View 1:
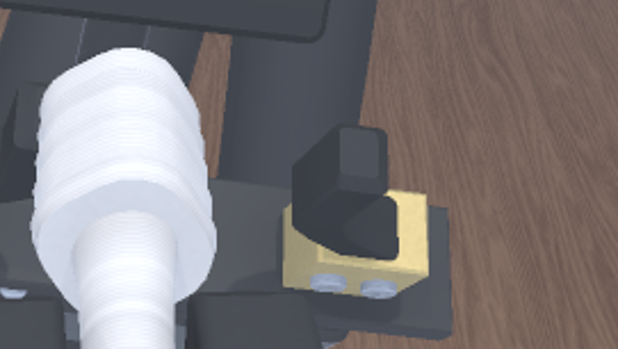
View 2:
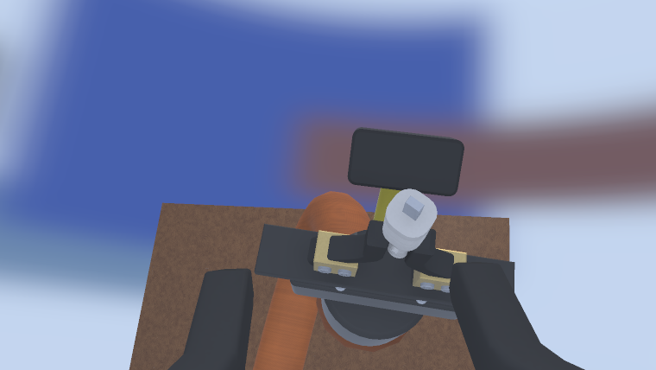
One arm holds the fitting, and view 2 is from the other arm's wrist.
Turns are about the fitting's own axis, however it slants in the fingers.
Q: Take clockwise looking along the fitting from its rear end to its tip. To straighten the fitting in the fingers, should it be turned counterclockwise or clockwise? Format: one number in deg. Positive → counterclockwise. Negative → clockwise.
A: -30

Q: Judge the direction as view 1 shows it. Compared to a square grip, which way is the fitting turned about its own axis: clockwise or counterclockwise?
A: Counterclockwise

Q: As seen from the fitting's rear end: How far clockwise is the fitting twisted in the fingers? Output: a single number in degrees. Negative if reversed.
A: -30
